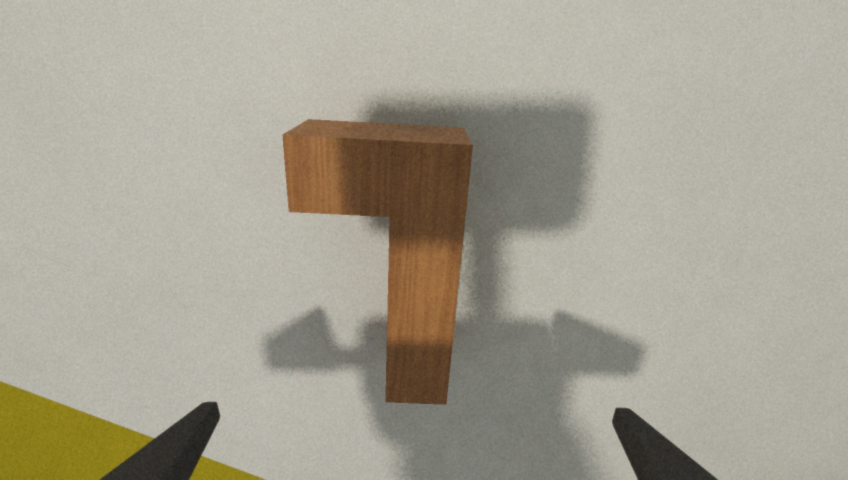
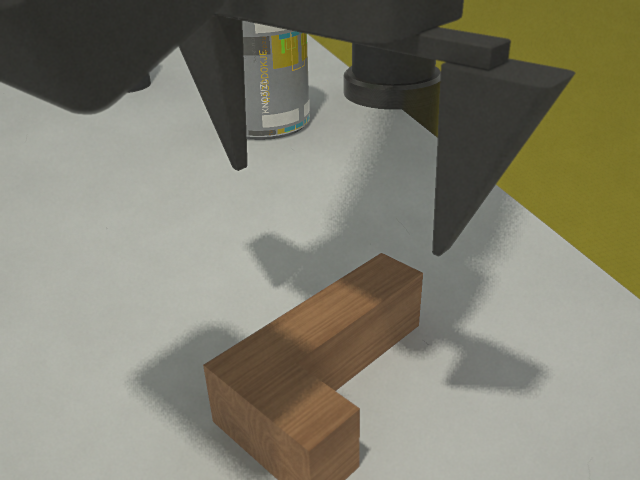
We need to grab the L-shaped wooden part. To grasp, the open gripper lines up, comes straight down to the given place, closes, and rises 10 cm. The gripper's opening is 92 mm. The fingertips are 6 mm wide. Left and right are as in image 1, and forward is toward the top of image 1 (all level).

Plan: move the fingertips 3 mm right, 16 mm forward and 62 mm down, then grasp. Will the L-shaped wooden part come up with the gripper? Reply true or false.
true

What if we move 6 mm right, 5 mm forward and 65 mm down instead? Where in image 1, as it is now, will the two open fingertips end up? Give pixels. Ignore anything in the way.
(310, 261) and (558, 265)
